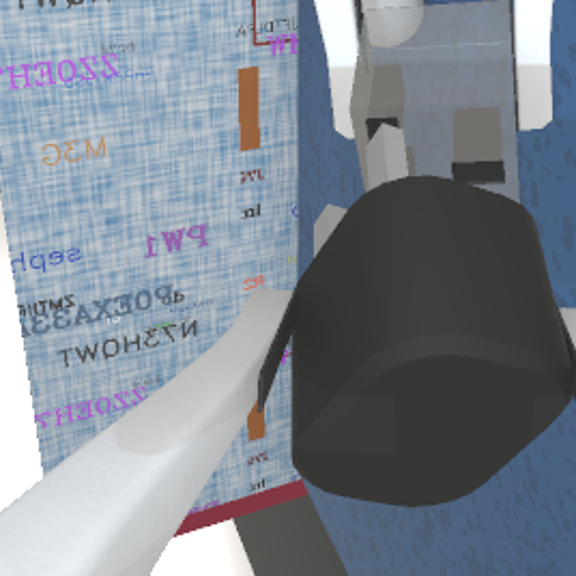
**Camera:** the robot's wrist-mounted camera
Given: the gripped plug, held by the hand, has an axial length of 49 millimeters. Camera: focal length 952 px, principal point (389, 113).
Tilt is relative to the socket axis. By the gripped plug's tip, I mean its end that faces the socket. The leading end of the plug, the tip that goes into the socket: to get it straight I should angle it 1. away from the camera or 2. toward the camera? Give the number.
1
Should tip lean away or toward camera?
away
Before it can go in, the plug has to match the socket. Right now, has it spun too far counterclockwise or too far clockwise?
clockwise
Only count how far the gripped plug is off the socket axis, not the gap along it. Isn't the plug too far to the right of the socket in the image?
No
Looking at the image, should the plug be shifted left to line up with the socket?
No
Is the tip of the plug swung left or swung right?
It's swung left.
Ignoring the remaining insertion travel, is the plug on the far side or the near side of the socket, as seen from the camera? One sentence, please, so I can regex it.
It is on the near side.
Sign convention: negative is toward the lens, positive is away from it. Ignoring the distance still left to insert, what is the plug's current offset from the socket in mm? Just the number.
-4.7
